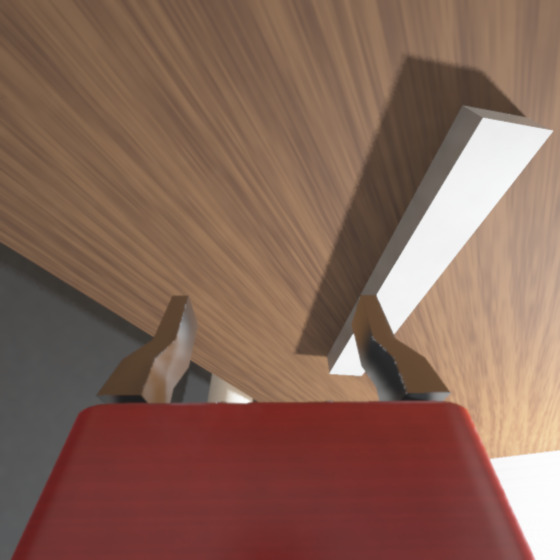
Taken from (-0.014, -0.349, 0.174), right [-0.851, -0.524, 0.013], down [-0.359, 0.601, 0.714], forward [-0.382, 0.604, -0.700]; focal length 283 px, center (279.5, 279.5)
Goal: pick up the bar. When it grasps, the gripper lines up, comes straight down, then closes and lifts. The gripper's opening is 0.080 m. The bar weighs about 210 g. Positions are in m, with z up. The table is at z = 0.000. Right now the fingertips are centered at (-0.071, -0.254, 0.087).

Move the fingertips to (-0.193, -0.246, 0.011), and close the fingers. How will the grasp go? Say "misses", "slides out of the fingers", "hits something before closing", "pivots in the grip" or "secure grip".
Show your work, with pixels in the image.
Open fingertips: (345, 291) and (438, 291)
Their height above the table: 0.011 m
Way in: clear.
The fingers overlap it by 0.010 m from their tips.
Width at the pads: 0.042 m
Once gripped, the pads press on it about 10° from head-on.
Weight: about 210 g
Center of mass: (393, 290), 0.001 m horizontally from the middle of where it's gripped
The pads can hold that.
Answer: secure grip
